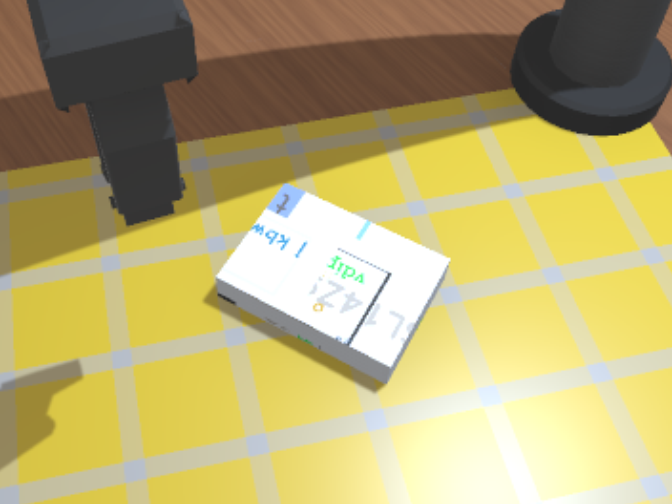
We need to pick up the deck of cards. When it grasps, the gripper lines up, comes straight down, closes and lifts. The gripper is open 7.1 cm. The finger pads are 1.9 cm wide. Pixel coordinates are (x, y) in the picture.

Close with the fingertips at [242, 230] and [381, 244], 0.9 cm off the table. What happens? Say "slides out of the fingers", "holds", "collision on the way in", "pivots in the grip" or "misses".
collision on the way in
